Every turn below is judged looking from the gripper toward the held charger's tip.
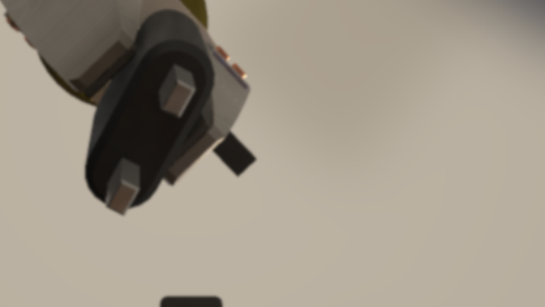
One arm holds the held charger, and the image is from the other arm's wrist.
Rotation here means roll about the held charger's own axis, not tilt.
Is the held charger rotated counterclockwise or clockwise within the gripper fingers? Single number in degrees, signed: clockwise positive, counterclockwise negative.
18.3
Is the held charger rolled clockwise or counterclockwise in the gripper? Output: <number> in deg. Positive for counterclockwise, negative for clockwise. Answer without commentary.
-18.3
